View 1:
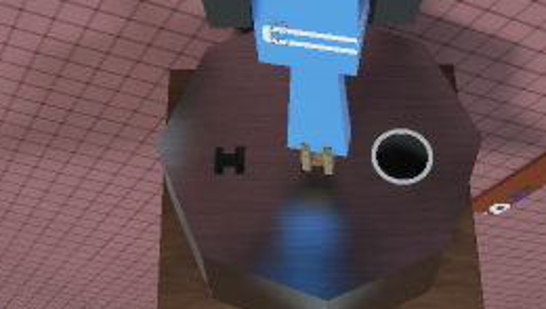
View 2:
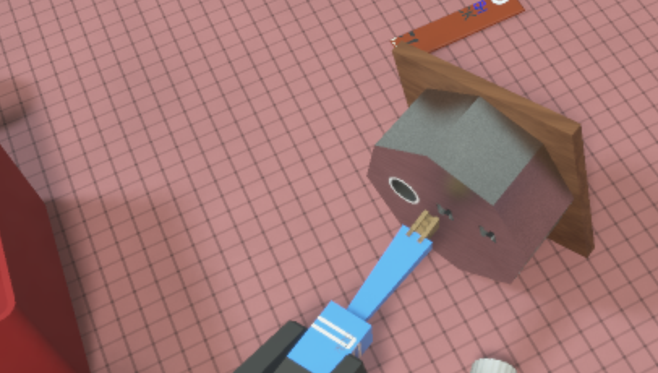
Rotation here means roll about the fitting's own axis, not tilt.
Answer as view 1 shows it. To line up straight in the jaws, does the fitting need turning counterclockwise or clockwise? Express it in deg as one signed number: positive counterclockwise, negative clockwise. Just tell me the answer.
13

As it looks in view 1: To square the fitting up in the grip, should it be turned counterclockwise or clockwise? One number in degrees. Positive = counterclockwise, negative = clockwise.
13
